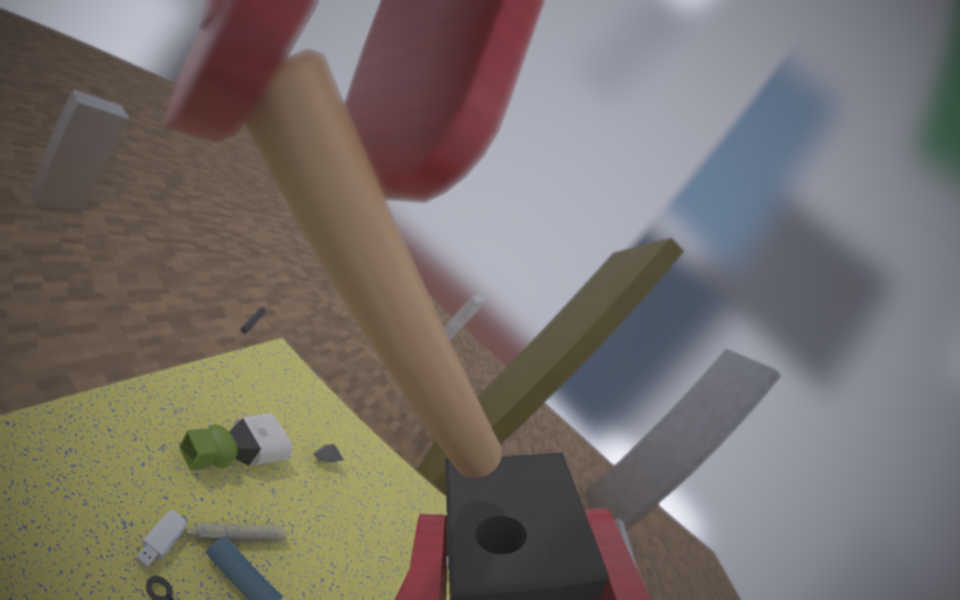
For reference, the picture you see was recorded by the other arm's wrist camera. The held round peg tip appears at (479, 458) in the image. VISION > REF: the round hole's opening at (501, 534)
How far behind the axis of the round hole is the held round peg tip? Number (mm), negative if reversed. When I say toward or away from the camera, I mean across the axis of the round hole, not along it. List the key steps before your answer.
Tip at (479, 458), round hole at (501, 534)
Gap along the axis ≈ 10.0 mm
Pushed straight in, it lands at (477, 500)
Its miss has a component of 33.0 px away from the viewer
Scale that way ≈ 4.37 px/mm
Offset = 33.0 / 4.37 = 7.6 mm
=> +7.6

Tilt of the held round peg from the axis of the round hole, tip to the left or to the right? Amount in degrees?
right, 15°

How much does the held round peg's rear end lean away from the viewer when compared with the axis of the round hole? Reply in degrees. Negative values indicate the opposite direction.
-23

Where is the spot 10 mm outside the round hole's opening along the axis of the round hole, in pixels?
(505, 492)

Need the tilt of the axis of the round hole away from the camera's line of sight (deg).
38°

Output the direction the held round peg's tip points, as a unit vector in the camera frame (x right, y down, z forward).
[0.27, 0.73, 0.63]

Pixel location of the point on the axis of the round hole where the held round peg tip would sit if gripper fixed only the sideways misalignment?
(504, 493)

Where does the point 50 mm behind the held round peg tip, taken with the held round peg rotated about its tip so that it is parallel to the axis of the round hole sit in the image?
(488, 115)
